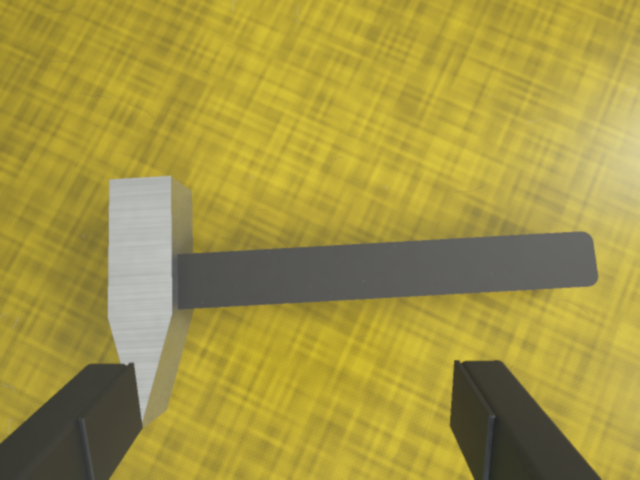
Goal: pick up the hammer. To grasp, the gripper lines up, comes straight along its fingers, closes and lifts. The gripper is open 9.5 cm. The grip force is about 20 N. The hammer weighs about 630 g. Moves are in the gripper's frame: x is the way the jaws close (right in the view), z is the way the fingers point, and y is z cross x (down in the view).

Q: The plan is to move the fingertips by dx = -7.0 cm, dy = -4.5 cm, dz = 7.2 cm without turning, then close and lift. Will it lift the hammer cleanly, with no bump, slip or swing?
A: Yes

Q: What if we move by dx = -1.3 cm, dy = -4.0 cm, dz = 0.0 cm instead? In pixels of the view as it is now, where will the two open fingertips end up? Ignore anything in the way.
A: [76, 272] and [412, 268]

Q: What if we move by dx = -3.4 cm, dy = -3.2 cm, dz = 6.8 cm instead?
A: [126, 243] and [333, 241]

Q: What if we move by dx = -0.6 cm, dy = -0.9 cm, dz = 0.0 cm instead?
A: [116, 370] and [433, 367]

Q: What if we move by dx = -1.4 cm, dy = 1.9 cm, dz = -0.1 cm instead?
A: [102, 450] and [403, 449]

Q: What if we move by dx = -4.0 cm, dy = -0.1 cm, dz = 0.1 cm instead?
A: [10, 390] and [318, 388]

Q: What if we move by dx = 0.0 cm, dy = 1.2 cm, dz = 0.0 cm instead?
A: [143, 430] and [448, 428]

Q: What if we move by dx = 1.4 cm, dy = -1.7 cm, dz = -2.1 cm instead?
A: [147, 387] and [542, 384]
